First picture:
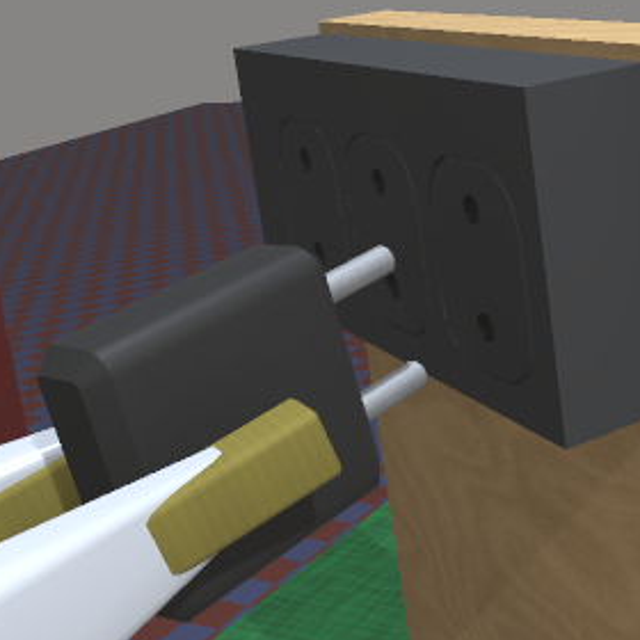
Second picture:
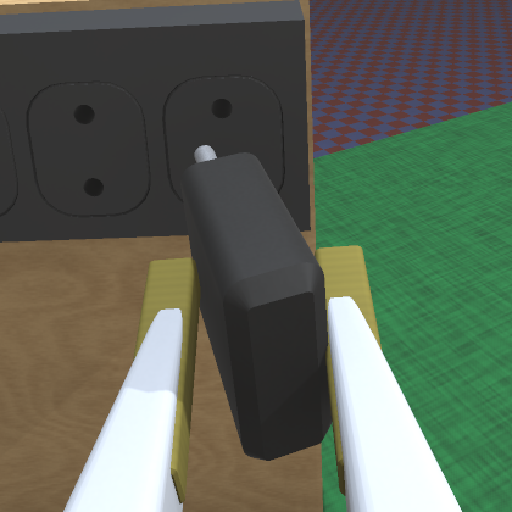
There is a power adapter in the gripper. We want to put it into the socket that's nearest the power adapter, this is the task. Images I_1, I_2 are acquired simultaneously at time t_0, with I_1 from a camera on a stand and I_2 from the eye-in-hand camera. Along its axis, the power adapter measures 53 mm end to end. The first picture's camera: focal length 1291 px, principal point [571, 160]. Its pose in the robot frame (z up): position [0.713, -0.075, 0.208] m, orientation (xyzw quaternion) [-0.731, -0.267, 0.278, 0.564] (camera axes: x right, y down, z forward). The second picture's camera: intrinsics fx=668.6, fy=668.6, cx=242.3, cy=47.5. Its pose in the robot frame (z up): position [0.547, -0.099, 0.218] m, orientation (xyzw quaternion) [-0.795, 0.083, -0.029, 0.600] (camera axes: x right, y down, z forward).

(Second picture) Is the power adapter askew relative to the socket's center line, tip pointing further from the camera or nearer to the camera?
nearer
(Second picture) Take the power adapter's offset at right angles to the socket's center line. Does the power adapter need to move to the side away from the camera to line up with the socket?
No
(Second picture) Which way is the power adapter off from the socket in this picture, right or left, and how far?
Left, 2.3 mm
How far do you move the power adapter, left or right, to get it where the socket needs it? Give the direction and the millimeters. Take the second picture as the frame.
2.3 mm right
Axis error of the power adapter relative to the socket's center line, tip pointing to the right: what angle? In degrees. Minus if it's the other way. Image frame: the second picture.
-18
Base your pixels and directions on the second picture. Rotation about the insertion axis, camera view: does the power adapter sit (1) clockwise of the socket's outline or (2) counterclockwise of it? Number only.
2
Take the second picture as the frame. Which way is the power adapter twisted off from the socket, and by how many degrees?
Counterclockwise, 3°
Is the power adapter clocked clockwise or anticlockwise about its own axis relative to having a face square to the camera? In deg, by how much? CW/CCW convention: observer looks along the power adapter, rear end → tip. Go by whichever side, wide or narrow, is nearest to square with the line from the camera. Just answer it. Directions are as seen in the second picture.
12° clockwise
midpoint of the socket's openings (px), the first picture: [478, 269]
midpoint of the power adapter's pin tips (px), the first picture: [403, 315]
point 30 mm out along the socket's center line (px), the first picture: [295, 322]
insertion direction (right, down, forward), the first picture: [0.82, -0.20, 0.53]
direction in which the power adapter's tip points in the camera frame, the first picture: [0.61, -0.33, 0.72]
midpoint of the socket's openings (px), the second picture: [224, 146]
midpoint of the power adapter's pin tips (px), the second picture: [208, 189]
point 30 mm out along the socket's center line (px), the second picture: [216, 211]
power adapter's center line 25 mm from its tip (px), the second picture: [238, 261]
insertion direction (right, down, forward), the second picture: [0.02, -0.28, 0.96]
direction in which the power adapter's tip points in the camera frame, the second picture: [-0.27, -0.36, 0.89]
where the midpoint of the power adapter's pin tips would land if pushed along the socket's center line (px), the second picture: [212, 165]
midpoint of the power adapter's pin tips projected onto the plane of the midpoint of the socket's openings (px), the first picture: [471, 294]
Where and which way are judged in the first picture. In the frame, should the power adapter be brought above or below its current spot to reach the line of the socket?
Above
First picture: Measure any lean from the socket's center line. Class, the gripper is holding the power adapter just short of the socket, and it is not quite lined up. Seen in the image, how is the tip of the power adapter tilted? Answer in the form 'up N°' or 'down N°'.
up 11°
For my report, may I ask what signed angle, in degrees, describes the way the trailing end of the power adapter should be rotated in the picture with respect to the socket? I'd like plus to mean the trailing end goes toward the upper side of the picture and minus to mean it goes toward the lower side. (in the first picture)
+11°
